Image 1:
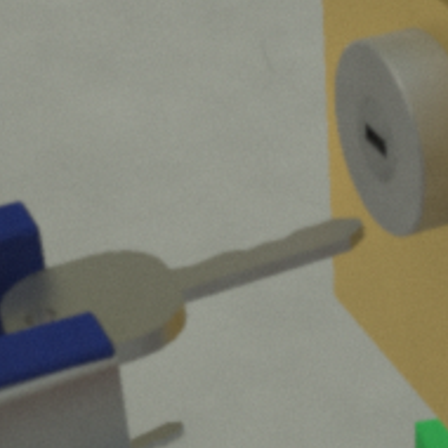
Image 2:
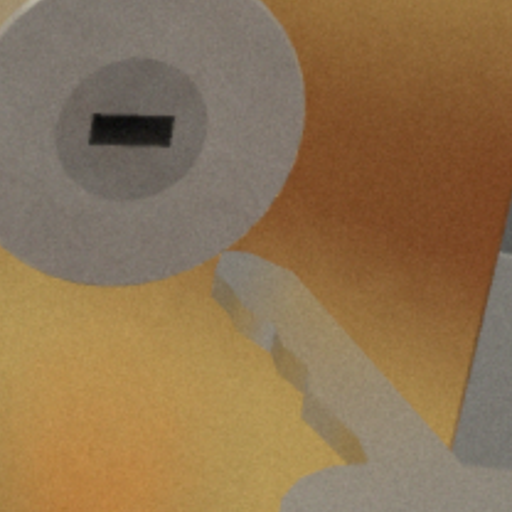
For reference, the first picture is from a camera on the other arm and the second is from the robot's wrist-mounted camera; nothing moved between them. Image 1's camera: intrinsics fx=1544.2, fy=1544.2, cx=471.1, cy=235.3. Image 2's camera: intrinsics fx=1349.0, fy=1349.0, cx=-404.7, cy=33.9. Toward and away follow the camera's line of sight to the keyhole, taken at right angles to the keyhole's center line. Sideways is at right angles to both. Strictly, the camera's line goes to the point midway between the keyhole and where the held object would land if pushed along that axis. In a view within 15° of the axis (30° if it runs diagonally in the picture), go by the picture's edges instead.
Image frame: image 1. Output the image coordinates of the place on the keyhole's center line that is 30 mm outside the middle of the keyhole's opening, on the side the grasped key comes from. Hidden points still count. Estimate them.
(167, 191)
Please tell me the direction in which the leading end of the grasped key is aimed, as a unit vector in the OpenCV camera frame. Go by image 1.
[0.89, -0.29, 0.35]
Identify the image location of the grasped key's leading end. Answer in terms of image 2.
(232, 263)
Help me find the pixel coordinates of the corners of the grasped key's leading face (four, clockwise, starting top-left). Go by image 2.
(223, 251), (247, 251), (242, 276), (218, 276)
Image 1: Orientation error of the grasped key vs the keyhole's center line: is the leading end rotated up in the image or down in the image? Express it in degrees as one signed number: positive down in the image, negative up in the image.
-2
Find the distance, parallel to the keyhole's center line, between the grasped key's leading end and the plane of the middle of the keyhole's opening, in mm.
5.7 mm
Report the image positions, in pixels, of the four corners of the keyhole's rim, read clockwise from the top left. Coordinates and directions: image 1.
(365, 121), (386, 141), (386, 158), (365, 138)
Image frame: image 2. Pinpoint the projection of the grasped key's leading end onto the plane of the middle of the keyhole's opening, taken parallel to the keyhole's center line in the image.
(200, 233)
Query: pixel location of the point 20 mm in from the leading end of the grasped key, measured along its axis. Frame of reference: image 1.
(222, 271)
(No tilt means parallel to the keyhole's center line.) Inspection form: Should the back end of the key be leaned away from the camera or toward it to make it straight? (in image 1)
The back end should be leaned 4° toward the camera.
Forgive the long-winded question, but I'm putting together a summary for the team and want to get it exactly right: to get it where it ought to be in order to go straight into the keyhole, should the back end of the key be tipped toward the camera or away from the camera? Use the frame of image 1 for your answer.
Toward
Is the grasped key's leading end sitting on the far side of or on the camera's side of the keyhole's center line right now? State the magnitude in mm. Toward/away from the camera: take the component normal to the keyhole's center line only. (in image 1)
1.2 mm to the camera's side
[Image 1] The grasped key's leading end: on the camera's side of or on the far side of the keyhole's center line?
camera's side
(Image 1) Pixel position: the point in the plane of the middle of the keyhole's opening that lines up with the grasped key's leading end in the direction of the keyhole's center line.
(399, 217)
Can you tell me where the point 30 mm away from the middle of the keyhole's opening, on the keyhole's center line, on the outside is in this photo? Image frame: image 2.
(327, 306)
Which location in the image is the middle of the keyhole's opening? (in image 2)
(131, 130)
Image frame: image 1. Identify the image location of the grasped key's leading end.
(361, 227)
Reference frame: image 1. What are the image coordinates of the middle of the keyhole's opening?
(375, 140)
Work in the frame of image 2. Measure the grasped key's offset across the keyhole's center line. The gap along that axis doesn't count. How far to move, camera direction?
10.9 mm toward the camera.
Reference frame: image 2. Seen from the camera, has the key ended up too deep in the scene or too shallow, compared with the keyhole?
Too deep
